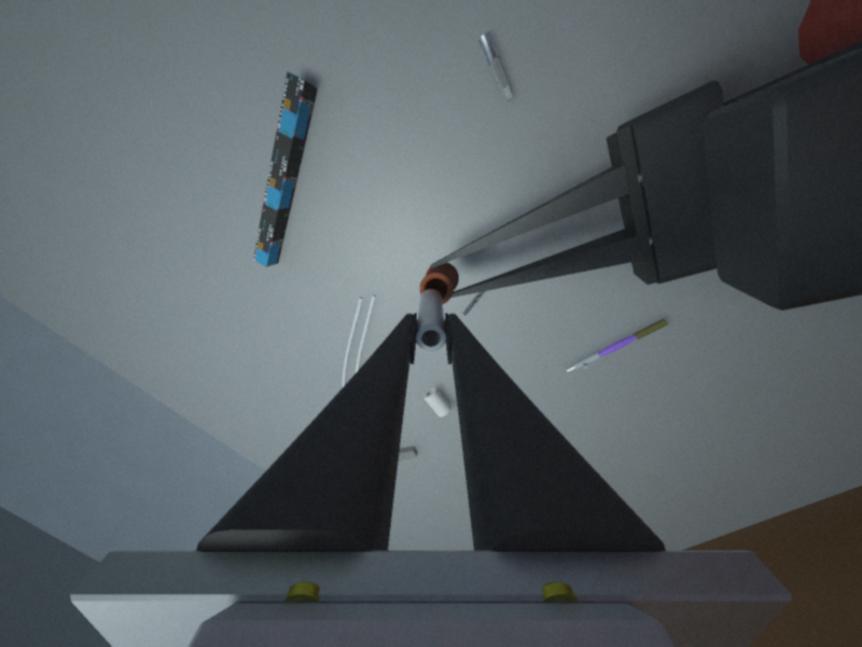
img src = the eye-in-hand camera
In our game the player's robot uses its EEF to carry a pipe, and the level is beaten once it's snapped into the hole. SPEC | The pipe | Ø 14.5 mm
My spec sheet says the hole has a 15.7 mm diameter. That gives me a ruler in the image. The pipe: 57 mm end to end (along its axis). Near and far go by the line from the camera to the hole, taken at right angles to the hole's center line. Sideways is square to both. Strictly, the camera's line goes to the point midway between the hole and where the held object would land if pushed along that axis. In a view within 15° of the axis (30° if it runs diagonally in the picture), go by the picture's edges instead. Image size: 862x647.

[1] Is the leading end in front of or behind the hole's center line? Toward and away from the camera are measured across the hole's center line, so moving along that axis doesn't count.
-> Behind
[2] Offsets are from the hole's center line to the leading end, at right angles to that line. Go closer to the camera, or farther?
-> Closer.
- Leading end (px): (431, 300)
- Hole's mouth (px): (436, 289)
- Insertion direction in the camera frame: [0.17, -0.39, 0.90]
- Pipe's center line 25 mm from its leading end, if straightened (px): (423, 314)
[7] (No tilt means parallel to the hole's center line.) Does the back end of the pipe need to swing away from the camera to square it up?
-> Yes
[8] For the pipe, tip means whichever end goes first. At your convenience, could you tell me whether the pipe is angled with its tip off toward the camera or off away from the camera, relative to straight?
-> Away
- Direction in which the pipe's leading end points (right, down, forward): [0.00, -0.39, 0.92]
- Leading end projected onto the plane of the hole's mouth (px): (433, 294)
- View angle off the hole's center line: 18.9 degrees
